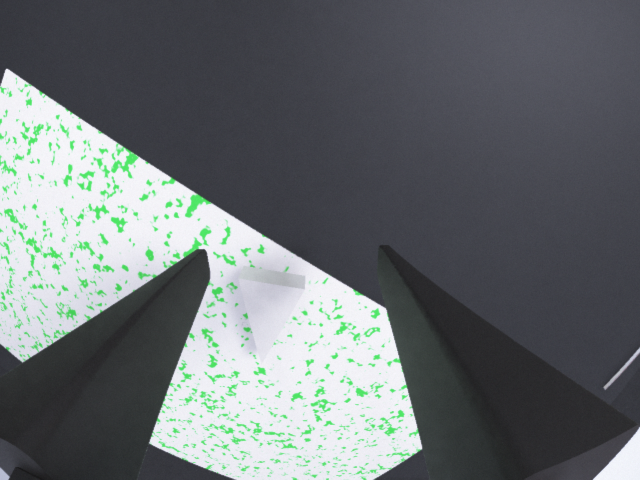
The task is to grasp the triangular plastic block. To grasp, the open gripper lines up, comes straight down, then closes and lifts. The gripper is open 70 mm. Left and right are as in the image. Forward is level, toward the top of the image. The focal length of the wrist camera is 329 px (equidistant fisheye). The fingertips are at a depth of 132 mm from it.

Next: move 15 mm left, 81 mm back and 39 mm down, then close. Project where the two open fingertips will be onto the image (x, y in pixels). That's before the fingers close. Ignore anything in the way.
[223, 347] and [331, 347]

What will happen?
It's held firmly, and lifts cleanly.

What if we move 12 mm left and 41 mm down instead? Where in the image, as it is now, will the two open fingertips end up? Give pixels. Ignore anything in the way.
[208, 228] and [340, 225]

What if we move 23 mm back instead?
[216, 308] and [373, 306]

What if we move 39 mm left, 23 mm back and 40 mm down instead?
[171, 267] and [290, 266]

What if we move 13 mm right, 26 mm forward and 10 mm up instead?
[227, 209] and [423, 205]

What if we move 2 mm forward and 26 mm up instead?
[187, 291] and [391, 288]

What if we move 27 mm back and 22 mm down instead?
[228, 289] and [365, 287]
